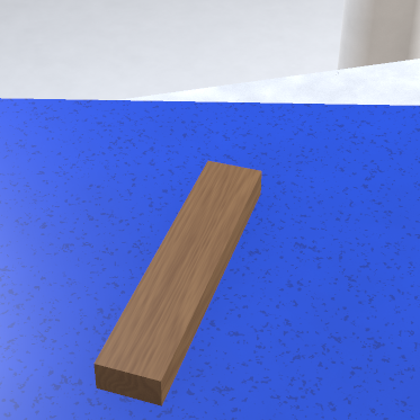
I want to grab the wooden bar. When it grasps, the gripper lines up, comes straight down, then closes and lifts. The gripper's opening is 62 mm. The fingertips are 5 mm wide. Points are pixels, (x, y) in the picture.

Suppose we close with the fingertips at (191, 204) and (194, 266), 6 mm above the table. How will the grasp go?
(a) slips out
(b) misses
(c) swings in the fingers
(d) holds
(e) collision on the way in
e
